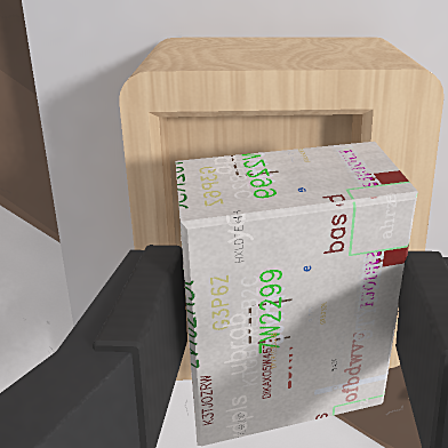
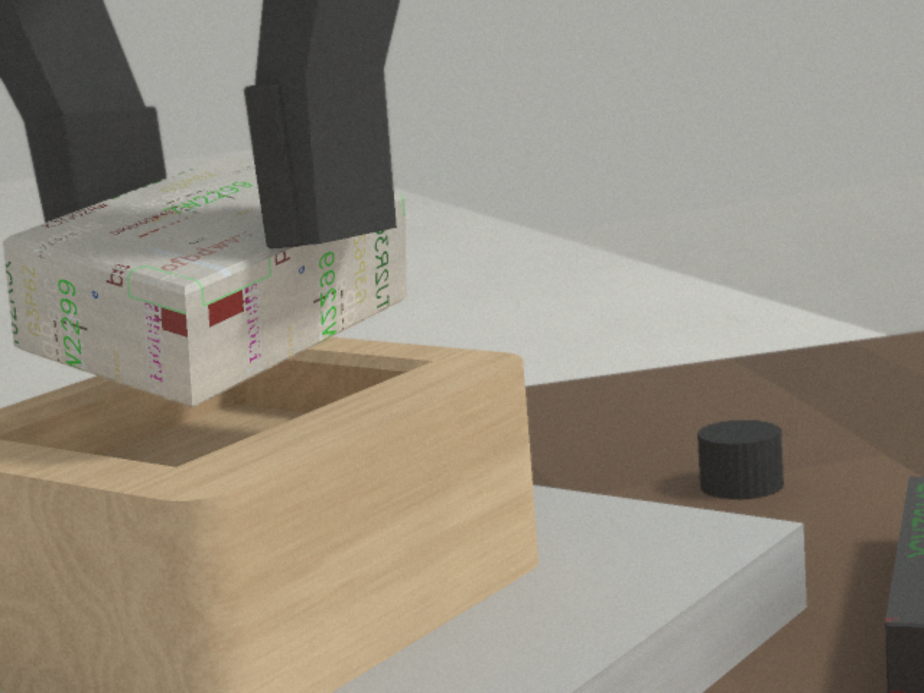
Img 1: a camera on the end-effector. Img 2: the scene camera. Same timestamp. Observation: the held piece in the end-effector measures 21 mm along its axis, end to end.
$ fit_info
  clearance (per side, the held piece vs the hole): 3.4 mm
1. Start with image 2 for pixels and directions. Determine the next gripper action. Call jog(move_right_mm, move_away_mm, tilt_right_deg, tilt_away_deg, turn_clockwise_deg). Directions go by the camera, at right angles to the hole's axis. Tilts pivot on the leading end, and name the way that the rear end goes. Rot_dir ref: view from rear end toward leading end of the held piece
jog(-3.7, 0.0, -3, 11, 0)
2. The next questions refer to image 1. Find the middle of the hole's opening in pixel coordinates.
[263, 235]
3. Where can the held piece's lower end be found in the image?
[276, 257]
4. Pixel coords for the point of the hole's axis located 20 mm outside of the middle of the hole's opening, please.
[266, 288]
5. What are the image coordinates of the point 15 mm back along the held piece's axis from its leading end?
[292, 306]
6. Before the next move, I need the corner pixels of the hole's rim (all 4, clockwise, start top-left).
[157, 120], [364, 116], [349, 330], [174, 339]
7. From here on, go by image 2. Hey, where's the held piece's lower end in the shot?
[216, 325]
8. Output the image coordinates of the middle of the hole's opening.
[204, 396]
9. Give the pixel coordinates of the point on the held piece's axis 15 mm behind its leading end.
[212, 247]
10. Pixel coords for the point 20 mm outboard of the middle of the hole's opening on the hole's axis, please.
[191, 288]
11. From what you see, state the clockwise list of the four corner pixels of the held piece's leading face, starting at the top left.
[22, 350], [236, 257], [399, 302], [192, 408]
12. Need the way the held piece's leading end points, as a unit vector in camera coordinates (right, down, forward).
[0.00, 0.92, 0.40]
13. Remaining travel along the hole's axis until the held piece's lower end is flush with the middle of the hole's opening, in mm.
12.7 mm
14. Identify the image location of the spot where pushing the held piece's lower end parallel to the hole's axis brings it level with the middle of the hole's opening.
[224, 393]
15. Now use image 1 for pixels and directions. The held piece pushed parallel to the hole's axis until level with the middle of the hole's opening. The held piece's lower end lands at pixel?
[273, 226]
